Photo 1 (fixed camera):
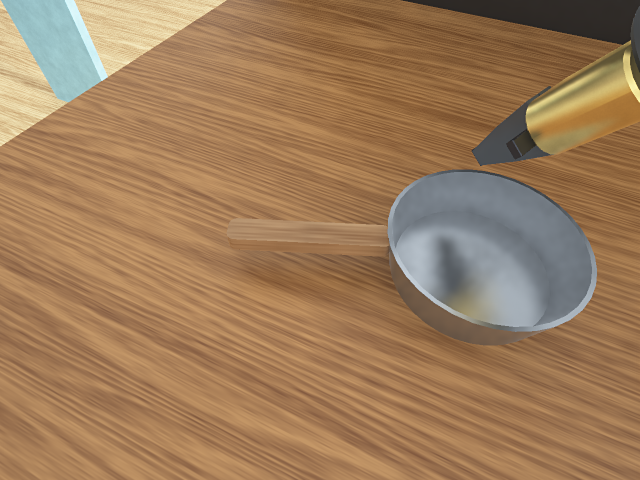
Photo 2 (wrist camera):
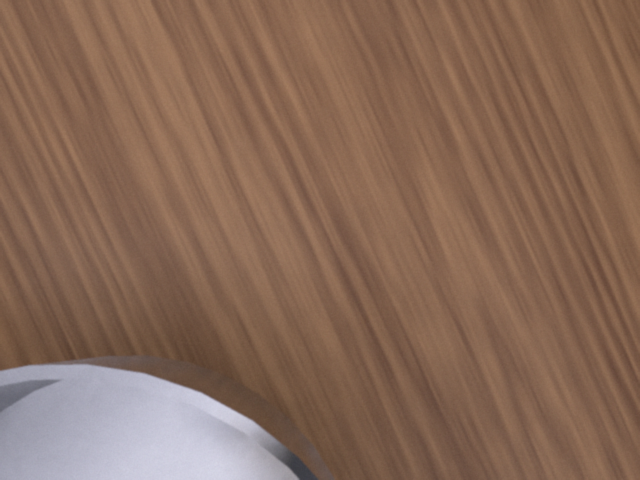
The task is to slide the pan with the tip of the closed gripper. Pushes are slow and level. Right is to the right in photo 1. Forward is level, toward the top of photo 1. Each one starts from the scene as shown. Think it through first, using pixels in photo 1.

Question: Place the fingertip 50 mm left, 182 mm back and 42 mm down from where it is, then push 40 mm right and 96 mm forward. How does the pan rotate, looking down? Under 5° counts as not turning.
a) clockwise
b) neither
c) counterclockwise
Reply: Center of mass: (464, 259)
Path: (453, 380) to (476, 264)
Looking along the push, its line passes 8 mm right of the center of mass.
Pushing on the right turns it counterclockwise.
Answer: c

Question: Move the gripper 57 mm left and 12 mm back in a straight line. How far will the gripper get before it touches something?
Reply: Path of the gripper's tip: (479, 156) to (416, 164)
Height above the table: 65 mm to 65 mm
Nothing is in the way.
Answer: All the way

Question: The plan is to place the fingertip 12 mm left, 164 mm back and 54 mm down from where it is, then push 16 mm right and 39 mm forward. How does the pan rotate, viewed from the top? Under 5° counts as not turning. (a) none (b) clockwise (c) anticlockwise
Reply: Center of mass: (464, 259)
Path: (494, 361) to (500, 313)
Looking along the push, its line passes 36 mm right of the center of mass.
Pushing on the right turns it counterclockwise.
Answer: c

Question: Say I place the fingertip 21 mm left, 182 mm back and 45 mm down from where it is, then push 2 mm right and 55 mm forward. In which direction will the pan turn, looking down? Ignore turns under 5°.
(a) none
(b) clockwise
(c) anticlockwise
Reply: Center of mass: (464, 259)
Path: (493, 383) to (476, 310)
Looking along the push, its line passes 2 mm left of the center of mass.
That leaves almost no lever to turn it.
Answer: a

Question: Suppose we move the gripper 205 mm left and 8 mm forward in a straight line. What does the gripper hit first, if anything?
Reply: Path of the gripper's tip: (479, 156) to (246, 145)
Height above the table: 65 mm to 65 mm
Nothing is in the way.
Answer: Nothing

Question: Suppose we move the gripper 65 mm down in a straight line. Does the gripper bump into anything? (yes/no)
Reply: Path of the gripper's tip: (479, 156) to (456, 206)
Height above the table: 65 mm to 1 mm
After 15 mm, a finger hits the pan at (480, 173).
Answer: yes

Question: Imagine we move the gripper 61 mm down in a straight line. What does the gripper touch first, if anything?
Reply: Path of the gripper's tip: (479, 156) to (457, 203)
Height above the table: 65 mm to 4 mm
After 15 mm, a finger hits the pan at (480, 173).
Answer: The pan

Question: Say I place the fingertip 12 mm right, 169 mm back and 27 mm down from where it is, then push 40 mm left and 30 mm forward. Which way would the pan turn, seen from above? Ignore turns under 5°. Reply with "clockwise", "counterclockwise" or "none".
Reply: Center of mass: (464, 259)
Path: (546, 355) to (475, 314)
Looking along the push, its line passes 59 mm left of the center of mass.
Pushing on the left turns it clockwise.
Answer: clockwise
